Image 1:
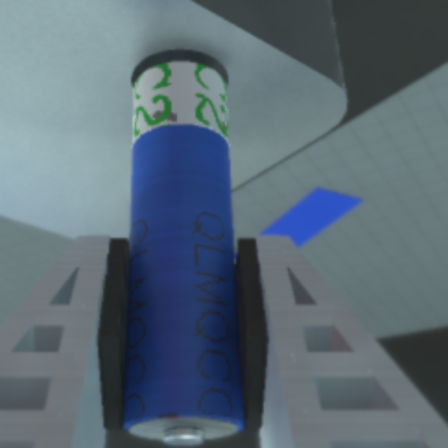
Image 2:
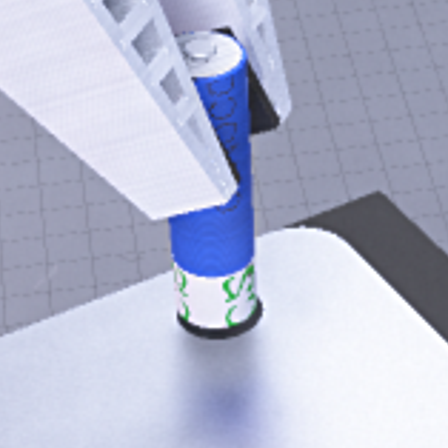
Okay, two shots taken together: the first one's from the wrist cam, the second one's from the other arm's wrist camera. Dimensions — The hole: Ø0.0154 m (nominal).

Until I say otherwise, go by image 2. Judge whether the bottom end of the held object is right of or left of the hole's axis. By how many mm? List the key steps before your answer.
Leading end at [216, 303], hole at [219, 311]
Gap along the axis ≈ 1.7 mm
Pushed straight in, it lands at [217, 310]
Its miss has a component of 2.1 px left
Scale that way ≈ 5.68 px/mm
Offset = 2.1 / 5.68 = 0.4 mm
=> Left, 0.4 mm
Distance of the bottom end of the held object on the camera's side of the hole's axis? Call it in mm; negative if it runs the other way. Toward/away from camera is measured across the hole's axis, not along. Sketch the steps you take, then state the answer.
Image 2: leading end at [216, 303], hole at [219, 311]
Image 1: leading end at [180, 88], hole at [179, 81]
Let g be the gap along the axis, d the offset away from image 2's camera, and s the offset to the right in image 2
s ≈ -0.4 mm
In image 2 it looks 1.5 mm out along the axis: 0.78 g + 0.63 d = 1.5
In image 1 it looks 1.0 mm out along the axis: 0.78 g - 0.29 d + 0.55 s = 1.0
Solving: g = 1.7 mm, d = 0.3 mm
=> -0.3
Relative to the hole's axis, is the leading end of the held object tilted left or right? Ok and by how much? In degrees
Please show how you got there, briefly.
Leading end at [216, 303]
50 mm back along its center line: [200, 54]
If it were straight, that would be at [187, 53]
The difference has a component of 12.5 px right
At about 6.41 px/mm, that's 12.5 / 6.41 = 2.0 mm
Its back end leans asin(2.0 / 50) = 2° that way, so its leading end points left
=> Left, 2 degrees
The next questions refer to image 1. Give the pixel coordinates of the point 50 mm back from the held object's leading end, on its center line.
[183, 430]
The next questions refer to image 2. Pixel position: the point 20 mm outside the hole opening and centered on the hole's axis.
[209, 218]
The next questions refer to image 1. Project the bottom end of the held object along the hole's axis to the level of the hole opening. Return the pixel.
[180, 79]
